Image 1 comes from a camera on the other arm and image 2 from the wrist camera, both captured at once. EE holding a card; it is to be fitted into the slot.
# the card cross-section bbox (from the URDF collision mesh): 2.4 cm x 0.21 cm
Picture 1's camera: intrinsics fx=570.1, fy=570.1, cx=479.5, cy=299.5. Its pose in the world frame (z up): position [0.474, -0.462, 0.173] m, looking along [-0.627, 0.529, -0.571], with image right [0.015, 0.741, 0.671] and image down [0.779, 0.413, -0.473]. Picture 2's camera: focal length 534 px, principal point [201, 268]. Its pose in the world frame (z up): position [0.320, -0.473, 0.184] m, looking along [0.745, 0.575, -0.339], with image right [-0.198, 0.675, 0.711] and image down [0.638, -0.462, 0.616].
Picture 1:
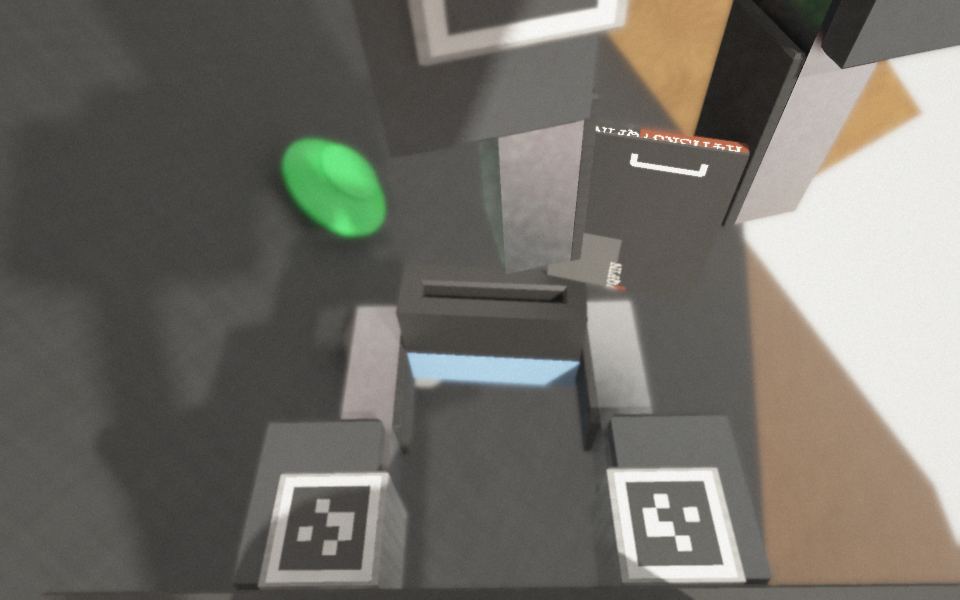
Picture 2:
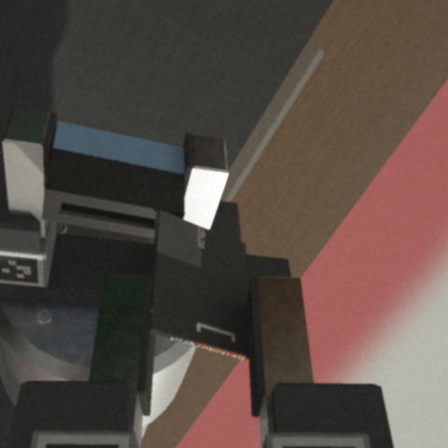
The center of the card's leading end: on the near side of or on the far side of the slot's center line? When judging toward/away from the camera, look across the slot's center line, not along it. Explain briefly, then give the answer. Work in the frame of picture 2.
Picture 2: leading end at [202, 229], slot at [113, 217]
Picture 1: leading end at [617, 284], slot at [492, 291]
Let g be the gap along the axis, d the offset away from picture 2's camera, and s the offset to the right in picture 2
s ≈ 21.3 mm
In picture 2 it looks 0.6 mm out along the axis: 0.74 g + 0.66 d - 0.07 s = 0.6
In picture 1 it looks 0.7 mm out along the axis: 0.59 g - 0.8 d + 0.1 s = 0.7
Solving: g = 0.7 mm, d = 2.3 mm
Answer: Far side

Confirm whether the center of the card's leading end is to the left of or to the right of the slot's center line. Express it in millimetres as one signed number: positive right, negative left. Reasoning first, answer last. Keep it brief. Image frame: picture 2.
Leading end at [202, 229], slot at [113, 217]
Gap along the axis ≈ 0.7 mm
Pushed straight in, it lands at [202, 226]
Its miss has a component of 88.8 px right
Scale that way ≈ 4.17 px/mm
Offset = 88.8 / 4.17 = 21.3 mm
Answer: +21.3

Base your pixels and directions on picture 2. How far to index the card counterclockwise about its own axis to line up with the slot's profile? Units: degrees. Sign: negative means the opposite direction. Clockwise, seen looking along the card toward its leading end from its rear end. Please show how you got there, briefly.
Across its leading end, its midline runs from [157, 211] to [243, 244]
Matched to the slot, that would run from [153, 219] to [248, 238]
So it's rolled about 13° clockwise
Answer: +13

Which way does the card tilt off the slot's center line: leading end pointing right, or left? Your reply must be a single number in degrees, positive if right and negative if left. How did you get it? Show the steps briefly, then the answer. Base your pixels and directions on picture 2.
Leading end at [202, 229]
30 mm back along its center line: [201, 337]
If it were straight, that would be at [206, 337]
The difference has a component of 5.2 px left
At about 4.75 px/mm, that's 5.2 / 4.75 = 1.1 mm
Its rear end leans asin(1.1 / 30) = 2° that way, so its leading end points right
Answer: +2

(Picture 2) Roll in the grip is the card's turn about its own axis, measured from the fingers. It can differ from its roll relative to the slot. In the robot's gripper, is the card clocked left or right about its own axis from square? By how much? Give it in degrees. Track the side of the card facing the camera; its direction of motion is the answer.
30° right

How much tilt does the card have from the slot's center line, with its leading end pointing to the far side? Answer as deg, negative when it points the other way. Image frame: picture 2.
0
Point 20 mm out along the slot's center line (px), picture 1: [490, 210]
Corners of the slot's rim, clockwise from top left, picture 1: [423, 282], [563, 288], [563, 300], [421, 294]
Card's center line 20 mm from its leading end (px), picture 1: [635, 202]
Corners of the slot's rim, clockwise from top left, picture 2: [61, 204], [165, 222], [162, 229], [60, 211]
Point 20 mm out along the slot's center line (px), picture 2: [107, 286]
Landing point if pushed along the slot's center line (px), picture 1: [616, 287]

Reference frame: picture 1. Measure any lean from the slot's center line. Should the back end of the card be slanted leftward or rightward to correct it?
It should be slanted rightward.

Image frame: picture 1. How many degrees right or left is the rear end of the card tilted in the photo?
2° left.
